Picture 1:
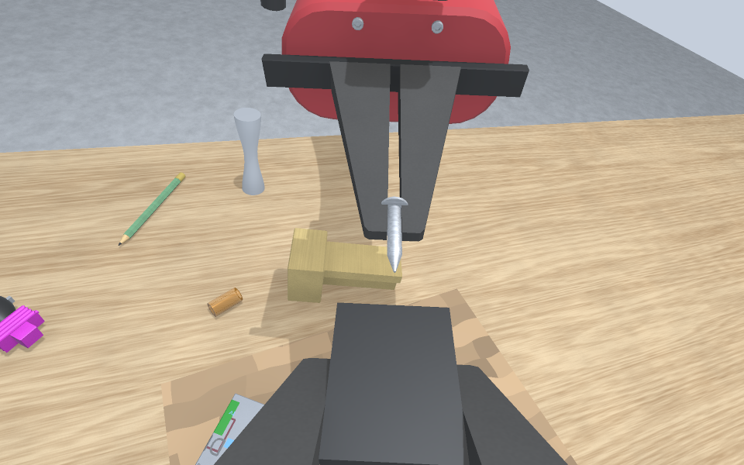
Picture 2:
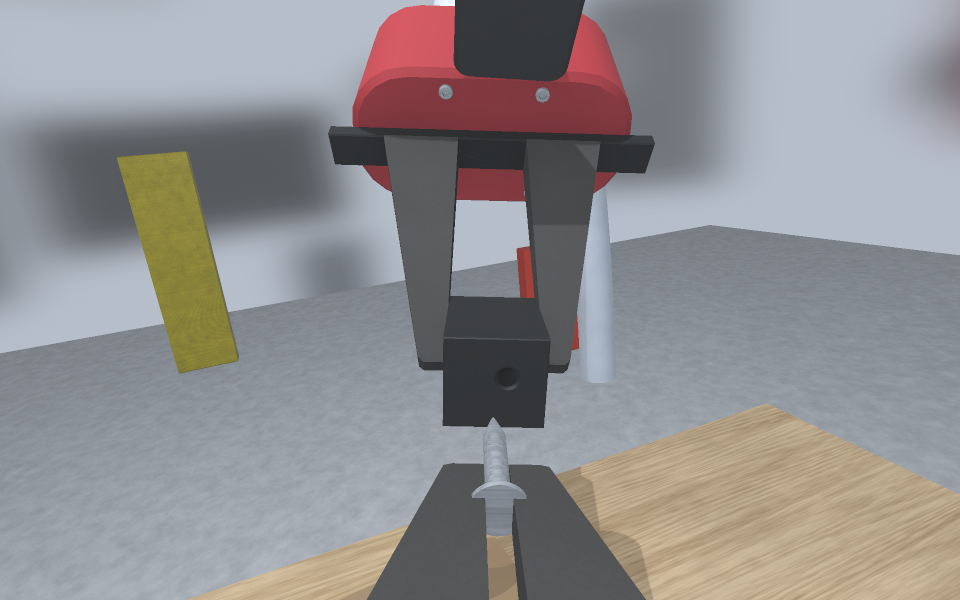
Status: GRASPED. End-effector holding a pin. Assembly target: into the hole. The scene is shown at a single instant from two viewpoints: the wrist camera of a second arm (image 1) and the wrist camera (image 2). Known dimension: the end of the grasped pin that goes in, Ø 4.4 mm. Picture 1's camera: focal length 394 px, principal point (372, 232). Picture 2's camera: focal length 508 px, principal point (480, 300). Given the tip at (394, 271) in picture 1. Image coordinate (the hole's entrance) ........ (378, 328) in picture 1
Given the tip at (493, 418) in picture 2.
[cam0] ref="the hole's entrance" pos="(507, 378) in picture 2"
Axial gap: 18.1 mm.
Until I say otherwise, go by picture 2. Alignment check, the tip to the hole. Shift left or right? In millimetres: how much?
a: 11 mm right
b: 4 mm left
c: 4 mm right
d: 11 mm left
c
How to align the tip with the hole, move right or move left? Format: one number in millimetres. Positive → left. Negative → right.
-4
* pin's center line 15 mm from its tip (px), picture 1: (394, 233)
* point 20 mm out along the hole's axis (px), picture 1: (380, 265)
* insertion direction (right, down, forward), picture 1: [-0.03, 0.70, -0.72]
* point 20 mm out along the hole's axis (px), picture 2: (513, 423)
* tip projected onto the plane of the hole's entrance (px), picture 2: (490, 378)
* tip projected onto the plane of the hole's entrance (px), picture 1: (395, 329)
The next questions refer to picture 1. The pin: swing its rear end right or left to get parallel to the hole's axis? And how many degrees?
0°
